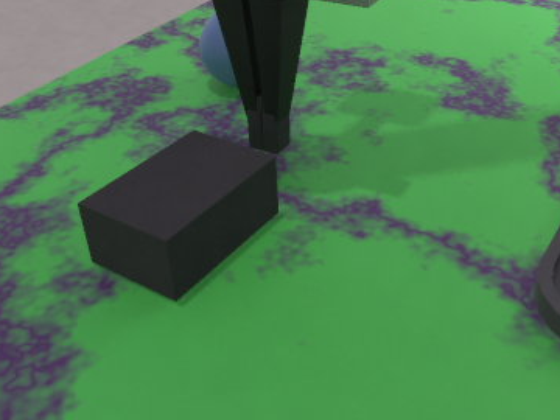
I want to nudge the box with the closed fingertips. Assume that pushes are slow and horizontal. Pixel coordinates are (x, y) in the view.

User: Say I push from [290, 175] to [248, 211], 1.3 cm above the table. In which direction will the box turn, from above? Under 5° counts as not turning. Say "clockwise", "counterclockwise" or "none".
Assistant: clockwise
